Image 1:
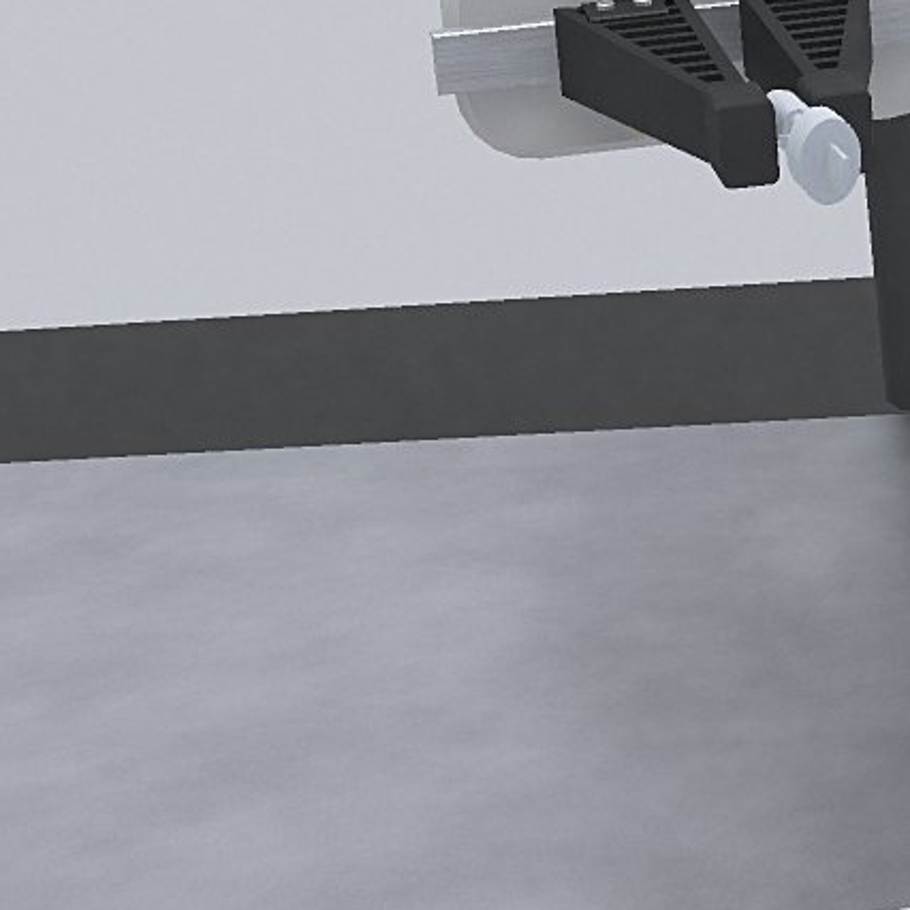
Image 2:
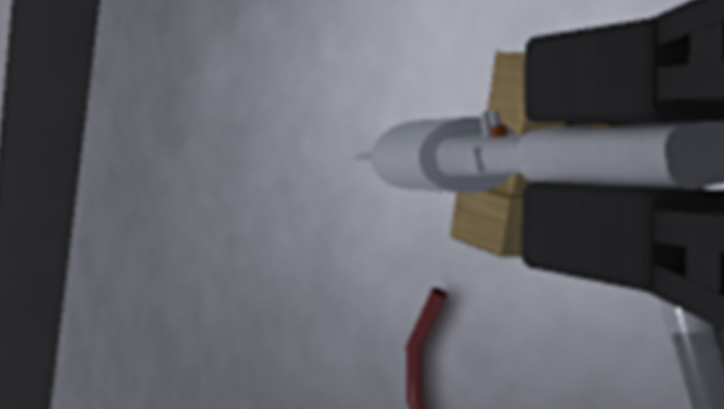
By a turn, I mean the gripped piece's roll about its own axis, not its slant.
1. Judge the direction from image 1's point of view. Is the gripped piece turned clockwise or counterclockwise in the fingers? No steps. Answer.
Clockwise

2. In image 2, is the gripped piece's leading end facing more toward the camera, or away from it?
Away

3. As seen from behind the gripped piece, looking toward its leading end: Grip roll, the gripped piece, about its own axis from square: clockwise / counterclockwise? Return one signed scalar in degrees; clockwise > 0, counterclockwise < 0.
-10
